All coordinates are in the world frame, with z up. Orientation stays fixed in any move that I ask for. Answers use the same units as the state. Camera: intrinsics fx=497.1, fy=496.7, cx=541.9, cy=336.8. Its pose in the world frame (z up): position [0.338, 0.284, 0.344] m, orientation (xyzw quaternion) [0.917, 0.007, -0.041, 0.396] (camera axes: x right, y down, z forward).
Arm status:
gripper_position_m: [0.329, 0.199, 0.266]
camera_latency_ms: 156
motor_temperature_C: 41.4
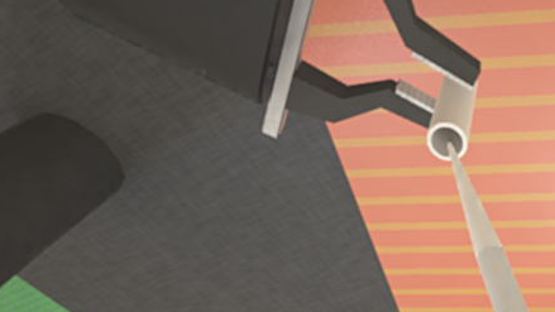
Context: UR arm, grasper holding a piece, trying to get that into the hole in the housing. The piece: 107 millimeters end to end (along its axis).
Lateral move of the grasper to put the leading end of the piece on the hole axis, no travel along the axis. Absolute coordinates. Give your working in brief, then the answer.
Now at [0.329, 0.199, 0.266]
Move by [-0.005, -0.011, 0.000]
x: 0.329 - 0.005 = 0.324
y: 0.199 - 0.011 = 0.188
z: 0.266 + 0.000 = 0.266
=> [0.324, 0.188, 0.266]
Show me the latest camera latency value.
156 ms
